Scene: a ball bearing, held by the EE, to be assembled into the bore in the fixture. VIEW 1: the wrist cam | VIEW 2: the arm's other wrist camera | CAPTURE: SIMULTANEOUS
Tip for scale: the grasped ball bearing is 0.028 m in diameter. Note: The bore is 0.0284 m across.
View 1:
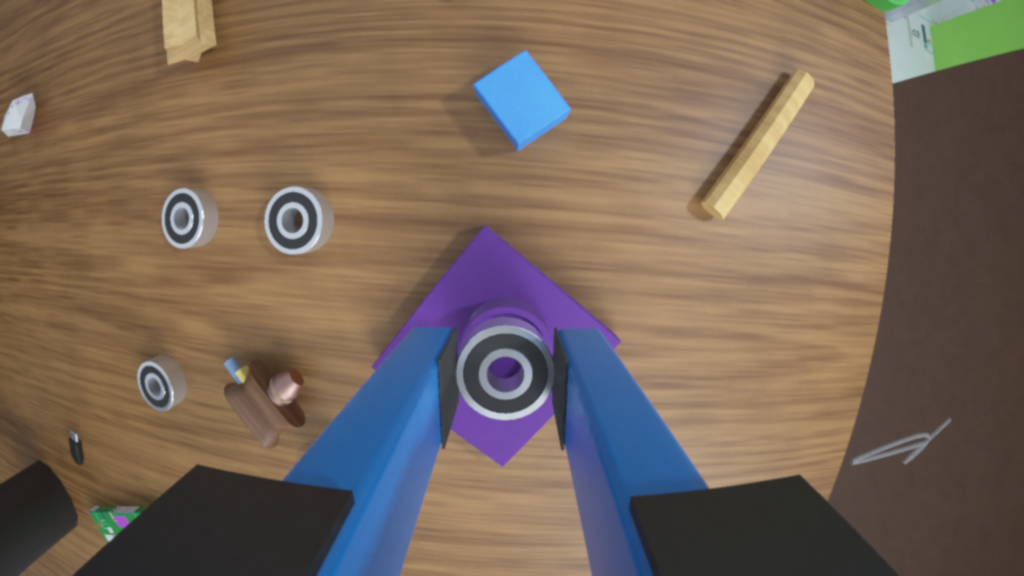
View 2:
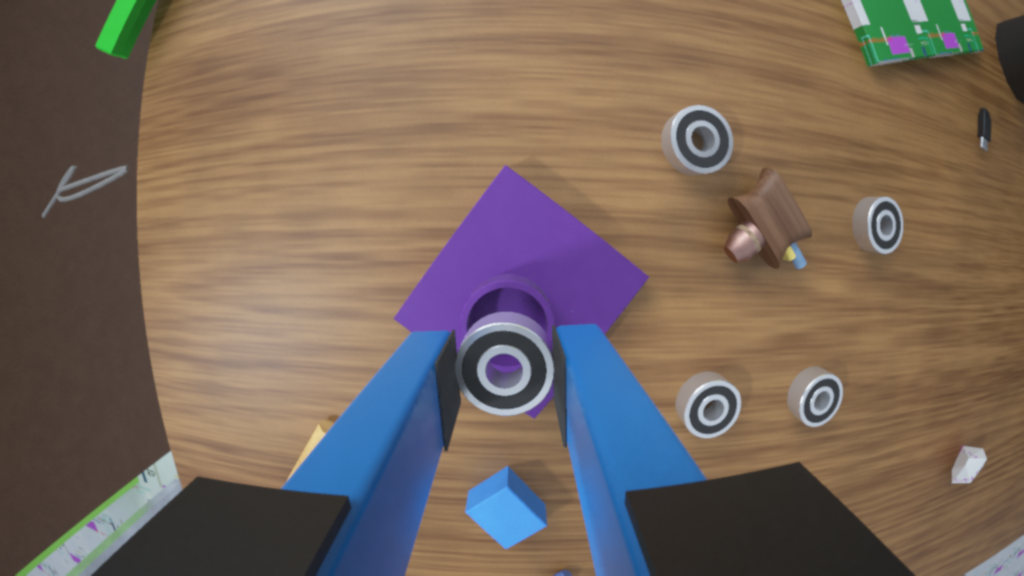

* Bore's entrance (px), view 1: (506, 352)
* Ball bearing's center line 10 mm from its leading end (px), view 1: (505, 372)
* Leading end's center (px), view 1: (504, 361)
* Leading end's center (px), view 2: (506, 356)
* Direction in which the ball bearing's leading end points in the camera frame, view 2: [0.05, -0.19, 0.98]
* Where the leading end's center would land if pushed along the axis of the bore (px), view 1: (506, 342)
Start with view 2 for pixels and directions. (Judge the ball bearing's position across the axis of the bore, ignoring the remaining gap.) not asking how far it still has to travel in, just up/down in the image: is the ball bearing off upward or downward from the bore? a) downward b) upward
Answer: a
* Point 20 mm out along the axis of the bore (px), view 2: (506, 343)
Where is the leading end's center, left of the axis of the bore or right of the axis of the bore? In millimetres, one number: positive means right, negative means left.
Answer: +0.2
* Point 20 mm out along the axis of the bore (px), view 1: (504, 371)
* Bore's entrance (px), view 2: (507, 327)
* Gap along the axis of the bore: 21.4 mm
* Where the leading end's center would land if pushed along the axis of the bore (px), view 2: (507, 337)
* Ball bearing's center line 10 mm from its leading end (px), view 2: (504, 368)
